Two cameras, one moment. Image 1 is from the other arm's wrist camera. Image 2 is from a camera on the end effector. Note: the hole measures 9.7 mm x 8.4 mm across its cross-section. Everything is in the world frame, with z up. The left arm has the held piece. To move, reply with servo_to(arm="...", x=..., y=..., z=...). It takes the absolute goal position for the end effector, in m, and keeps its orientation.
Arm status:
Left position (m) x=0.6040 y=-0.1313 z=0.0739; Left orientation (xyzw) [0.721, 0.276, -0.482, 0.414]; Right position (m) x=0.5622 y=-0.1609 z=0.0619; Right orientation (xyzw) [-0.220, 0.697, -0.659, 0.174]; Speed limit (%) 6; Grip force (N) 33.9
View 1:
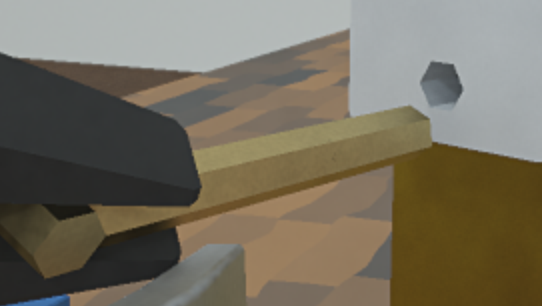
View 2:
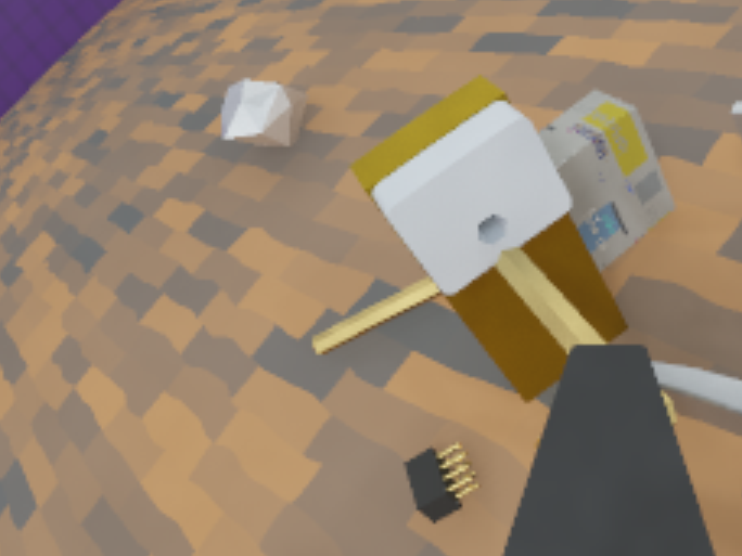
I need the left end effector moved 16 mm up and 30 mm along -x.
servo_to(arm="left", x=0.5740, y=-0.1313, z=0.0899)
